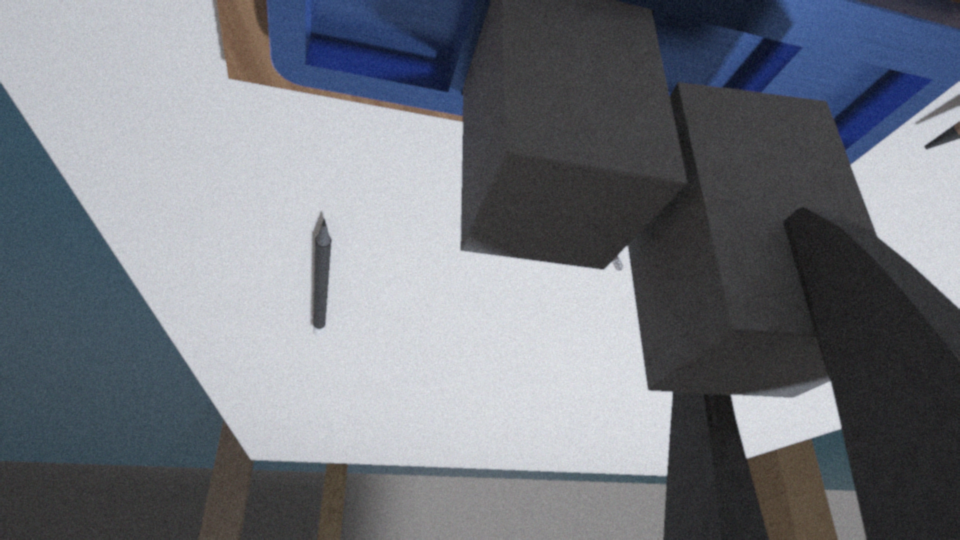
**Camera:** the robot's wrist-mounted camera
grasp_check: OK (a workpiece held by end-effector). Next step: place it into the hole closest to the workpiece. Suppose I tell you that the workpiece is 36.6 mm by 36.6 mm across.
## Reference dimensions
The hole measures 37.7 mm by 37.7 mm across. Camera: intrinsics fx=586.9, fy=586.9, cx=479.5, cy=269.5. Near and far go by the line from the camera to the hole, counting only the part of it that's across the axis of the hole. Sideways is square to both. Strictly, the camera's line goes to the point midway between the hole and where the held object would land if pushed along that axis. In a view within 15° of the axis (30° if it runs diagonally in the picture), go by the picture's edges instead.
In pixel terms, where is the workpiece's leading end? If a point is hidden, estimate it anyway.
(712, 143)

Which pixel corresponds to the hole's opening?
(693, 87)

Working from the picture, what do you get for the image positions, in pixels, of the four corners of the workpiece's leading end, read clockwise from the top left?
(677, 80), (826, 99), (740, 192), (618, 179)

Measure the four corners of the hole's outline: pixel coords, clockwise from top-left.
(668, 13), (803, 47), (713, 144), (598, 122)

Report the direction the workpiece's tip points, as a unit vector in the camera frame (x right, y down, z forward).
[0.00, -0.88, 0.48]

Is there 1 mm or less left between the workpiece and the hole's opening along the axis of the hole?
no

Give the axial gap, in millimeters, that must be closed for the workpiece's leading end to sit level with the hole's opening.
18.8 mm

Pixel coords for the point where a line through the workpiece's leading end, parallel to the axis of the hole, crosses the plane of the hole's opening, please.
(699, 89)

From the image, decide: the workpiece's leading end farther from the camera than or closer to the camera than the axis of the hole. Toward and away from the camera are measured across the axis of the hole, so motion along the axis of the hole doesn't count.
farther

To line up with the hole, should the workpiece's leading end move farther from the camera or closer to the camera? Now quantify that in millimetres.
1.4 mm closer

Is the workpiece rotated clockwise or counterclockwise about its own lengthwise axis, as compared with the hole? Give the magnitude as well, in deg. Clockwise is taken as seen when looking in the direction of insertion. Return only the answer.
6° counterclockwise
